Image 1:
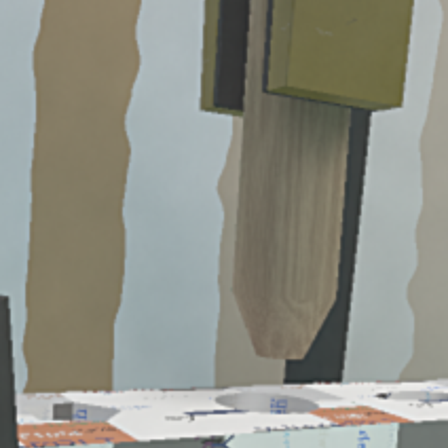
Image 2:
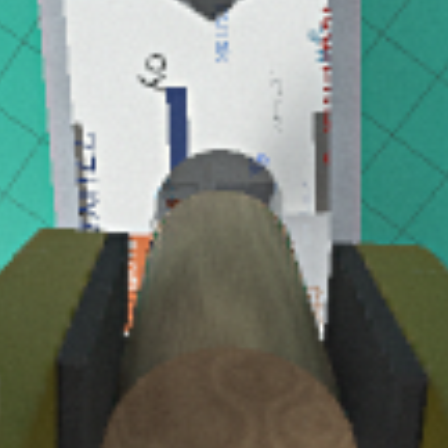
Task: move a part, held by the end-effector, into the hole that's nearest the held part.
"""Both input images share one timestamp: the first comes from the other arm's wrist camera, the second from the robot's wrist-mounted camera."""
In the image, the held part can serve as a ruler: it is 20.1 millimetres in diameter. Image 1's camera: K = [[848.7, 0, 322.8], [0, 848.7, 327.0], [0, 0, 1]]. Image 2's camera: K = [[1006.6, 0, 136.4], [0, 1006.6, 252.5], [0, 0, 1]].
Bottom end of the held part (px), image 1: (279,356)
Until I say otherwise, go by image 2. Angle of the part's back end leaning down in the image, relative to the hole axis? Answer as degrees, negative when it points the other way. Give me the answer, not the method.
0.0
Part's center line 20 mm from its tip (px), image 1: (287,253)
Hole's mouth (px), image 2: (219,214)
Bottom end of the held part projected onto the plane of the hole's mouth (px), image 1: (276,402)
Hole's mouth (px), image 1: (267,402)
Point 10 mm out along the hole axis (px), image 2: (220,229)
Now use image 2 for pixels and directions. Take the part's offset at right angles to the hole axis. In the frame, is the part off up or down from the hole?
down
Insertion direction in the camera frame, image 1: [-0.08, 0.99, 0.09]
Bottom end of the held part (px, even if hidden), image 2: (219,240)
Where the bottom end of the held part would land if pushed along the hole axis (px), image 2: (218,226)
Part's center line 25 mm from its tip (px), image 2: (221,289)
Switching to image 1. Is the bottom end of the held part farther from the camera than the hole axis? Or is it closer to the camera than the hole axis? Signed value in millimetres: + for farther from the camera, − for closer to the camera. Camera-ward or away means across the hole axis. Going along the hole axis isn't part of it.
0.9
